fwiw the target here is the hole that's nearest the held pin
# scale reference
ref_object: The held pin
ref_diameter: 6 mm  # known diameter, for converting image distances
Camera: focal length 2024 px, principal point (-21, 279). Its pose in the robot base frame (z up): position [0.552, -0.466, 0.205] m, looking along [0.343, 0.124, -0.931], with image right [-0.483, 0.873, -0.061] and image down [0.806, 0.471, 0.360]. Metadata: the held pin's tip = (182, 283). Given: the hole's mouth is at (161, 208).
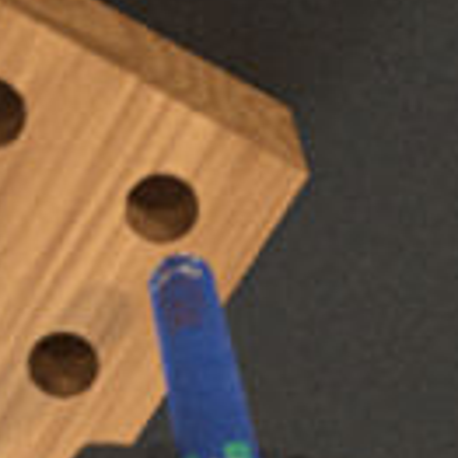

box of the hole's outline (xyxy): [123, 173, 199, 243]
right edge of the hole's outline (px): (199, 205)
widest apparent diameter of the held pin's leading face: 66 px
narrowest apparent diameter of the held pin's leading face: 61 px
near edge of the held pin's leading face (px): (179, 253)
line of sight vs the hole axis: 19°
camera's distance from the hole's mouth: 19.4 cm
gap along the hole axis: 11.4 mm
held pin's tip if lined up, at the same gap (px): (164, 250)
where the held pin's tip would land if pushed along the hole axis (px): (178, 240)
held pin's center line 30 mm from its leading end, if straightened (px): (194, 425)
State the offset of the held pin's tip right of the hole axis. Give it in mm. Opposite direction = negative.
1.3
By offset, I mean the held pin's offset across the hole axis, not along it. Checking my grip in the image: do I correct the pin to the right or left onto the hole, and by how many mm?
Left, 1.3 mm
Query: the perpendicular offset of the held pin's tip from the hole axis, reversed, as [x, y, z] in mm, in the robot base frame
[-2.0, -3.0, 0.0]
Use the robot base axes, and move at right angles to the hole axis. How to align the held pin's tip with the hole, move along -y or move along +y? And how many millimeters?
-y, 3.0 mm
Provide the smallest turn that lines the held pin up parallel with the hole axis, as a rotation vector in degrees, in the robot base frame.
[2, 1, 0]
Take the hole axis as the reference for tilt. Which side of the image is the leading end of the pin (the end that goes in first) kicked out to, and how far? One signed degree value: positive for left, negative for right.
2°
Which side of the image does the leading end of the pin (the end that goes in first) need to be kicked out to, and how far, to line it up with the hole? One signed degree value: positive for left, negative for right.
-2°
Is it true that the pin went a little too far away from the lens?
Yes
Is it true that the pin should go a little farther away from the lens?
No
